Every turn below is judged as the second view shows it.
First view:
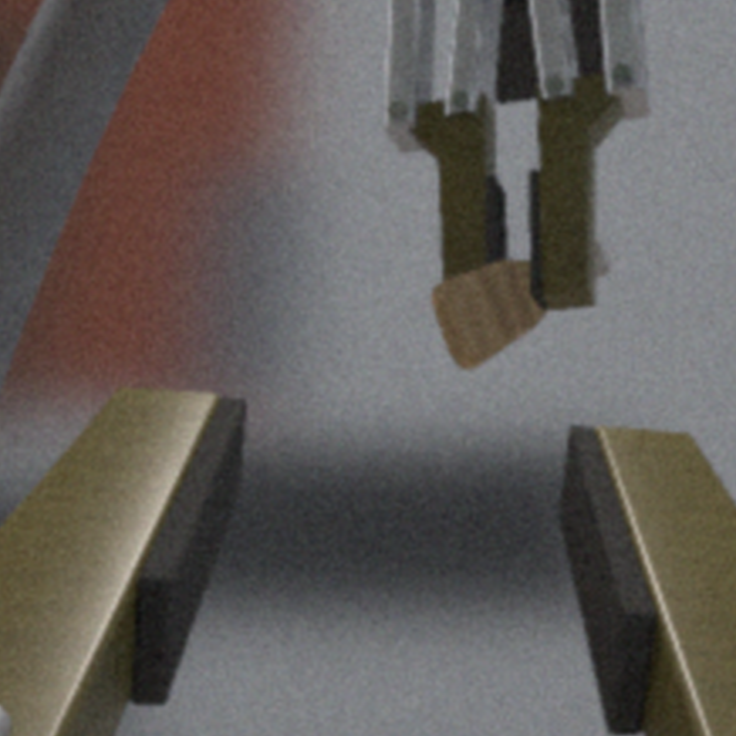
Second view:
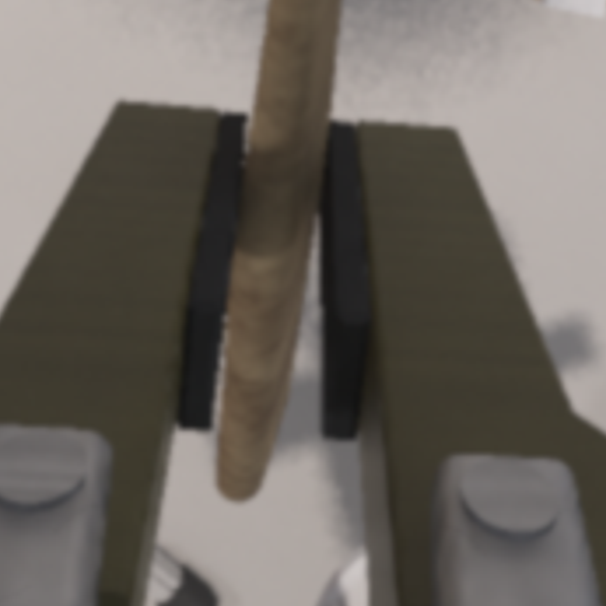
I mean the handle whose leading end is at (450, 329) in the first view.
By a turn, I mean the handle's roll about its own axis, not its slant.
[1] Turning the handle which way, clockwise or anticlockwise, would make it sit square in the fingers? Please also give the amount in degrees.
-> 13° anticlockwise
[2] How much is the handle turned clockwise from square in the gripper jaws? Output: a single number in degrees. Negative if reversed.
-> 13
